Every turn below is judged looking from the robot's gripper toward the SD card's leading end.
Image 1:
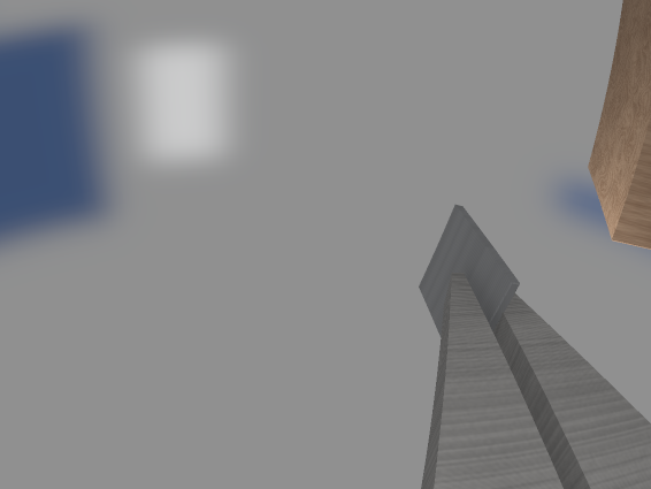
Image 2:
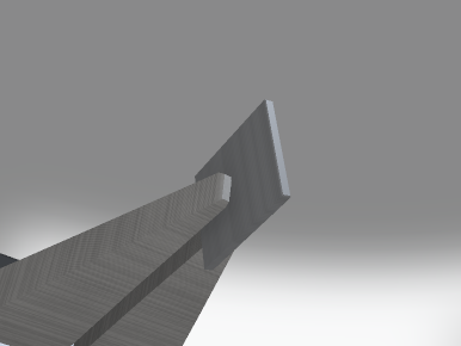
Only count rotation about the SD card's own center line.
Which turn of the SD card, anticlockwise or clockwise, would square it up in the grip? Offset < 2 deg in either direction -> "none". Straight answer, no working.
anticlockwise
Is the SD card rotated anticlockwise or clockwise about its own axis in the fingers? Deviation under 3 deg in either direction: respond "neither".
clockwise
